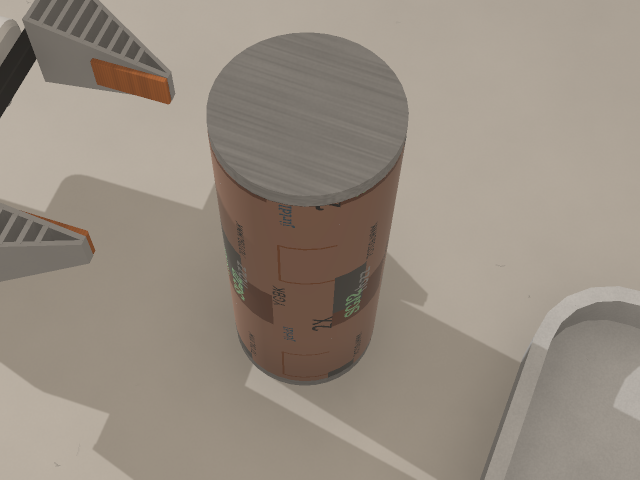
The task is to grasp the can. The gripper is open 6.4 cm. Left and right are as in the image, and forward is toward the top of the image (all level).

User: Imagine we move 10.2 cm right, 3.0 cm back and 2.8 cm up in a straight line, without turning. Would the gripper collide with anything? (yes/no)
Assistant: yes
